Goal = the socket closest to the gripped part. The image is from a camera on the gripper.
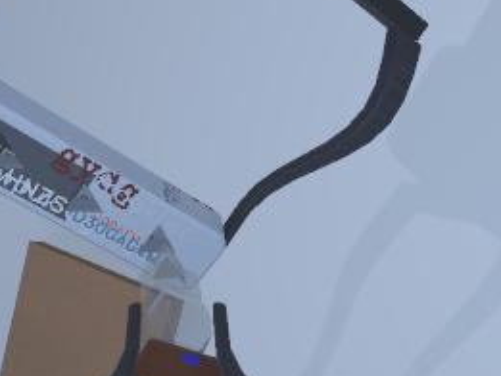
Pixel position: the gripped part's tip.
(165, 255)
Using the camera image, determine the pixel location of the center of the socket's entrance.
(157, 244)
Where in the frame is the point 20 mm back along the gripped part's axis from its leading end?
(171, 299)
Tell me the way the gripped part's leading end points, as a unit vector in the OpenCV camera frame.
[-0.13, -0.56, 0.82]
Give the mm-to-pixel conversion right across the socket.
3.3
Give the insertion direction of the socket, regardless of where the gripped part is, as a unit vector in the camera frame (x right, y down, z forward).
[-0.05, -0.51, 0.86]
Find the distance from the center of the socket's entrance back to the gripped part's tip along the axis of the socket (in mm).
8.5 mm
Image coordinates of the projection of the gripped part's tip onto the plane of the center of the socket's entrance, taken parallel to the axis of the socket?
(164, 240)
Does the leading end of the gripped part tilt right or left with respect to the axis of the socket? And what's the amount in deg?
left, 5°
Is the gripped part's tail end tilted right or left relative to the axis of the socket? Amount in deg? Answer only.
right, 5°
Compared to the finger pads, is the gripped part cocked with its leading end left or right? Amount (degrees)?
left, 6°
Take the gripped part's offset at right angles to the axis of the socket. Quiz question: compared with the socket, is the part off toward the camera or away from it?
Toward it
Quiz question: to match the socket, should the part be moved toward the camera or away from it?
Away from it
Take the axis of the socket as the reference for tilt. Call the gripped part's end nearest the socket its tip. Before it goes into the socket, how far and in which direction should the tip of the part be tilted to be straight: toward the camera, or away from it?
3° away from the camera
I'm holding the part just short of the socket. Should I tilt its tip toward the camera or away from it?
Away from the camera.
